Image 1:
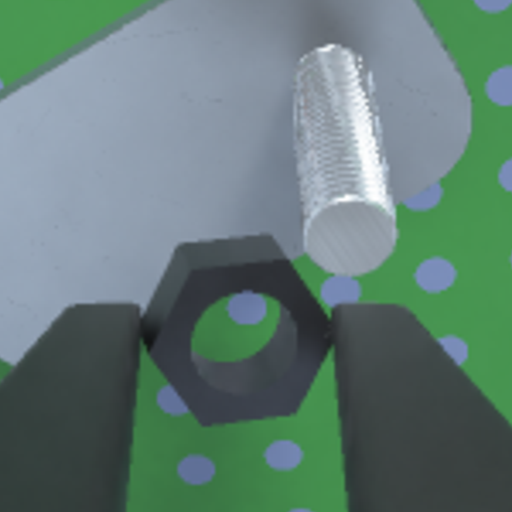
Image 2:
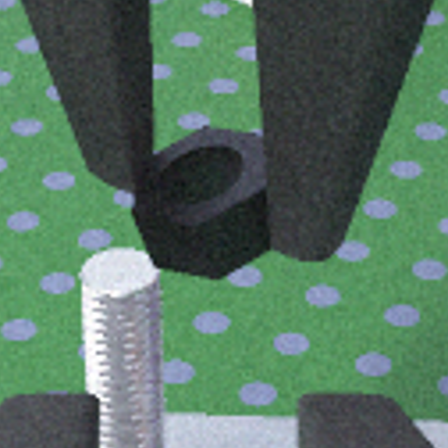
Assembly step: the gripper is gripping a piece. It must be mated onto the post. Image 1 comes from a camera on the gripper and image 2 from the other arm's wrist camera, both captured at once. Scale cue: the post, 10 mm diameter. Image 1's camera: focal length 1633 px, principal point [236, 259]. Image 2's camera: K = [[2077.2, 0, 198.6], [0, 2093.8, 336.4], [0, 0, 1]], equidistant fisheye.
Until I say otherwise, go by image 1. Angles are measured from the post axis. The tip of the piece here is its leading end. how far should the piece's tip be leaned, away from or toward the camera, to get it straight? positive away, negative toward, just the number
-13°
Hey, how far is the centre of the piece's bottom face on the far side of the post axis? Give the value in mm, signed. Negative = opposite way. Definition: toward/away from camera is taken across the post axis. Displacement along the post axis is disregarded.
2.9
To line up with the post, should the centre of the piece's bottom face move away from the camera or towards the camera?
towards
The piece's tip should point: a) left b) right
b
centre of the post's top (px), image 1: [349, 238]
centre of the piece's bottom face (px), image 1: [228, 313]
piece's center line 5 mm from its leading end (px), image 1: [237, 331]
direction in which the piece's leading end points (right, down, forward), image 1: [-0.18, -0.30, 0.94]
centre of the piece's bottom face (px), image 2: [221, 230]
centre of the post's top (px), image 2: [120, 269]
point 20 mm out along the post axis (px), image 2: [115, 127]
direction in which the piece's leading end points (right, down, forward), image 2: [0.29, 0.71, 0.64]
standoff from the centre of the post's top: 8.6 mm
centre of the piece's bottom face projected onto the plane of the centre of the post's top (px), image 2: [222, 290]
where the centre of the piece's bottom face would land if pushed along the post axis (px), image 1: [229, 268]
